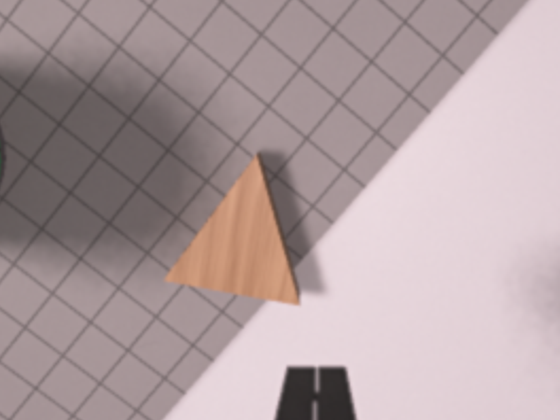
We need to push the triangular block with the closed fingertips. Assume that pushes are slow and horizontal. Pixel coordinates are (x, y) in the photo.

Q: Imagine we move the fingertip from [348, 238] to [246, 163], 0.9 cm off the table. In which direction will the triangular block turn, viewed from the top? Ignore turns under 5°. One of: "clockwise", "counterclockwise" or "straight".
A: counterclockwise
